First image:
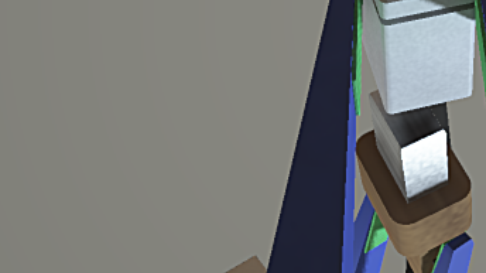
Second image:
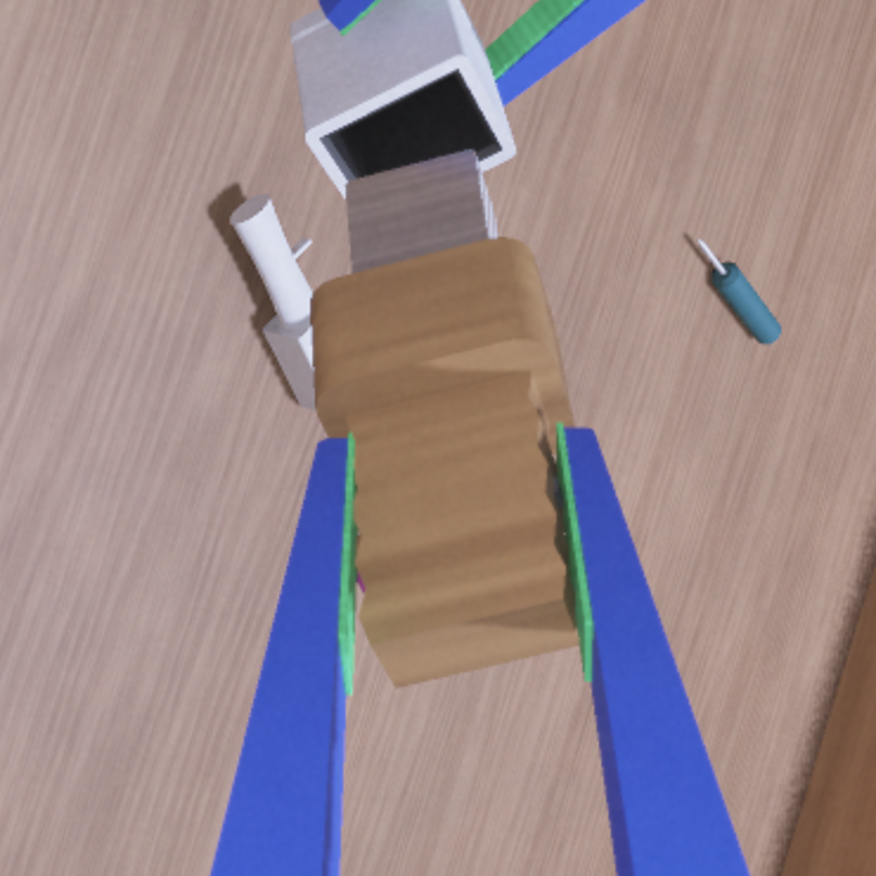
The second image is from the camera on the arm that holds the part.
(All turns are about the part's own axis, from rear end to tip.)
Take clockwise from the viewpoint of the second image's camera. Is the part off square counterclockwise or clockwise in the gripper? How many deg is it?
counterclockwise, 13°
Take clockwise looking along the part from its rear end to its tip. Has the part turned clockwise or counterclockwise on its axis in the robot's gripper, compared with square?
counterclockwise
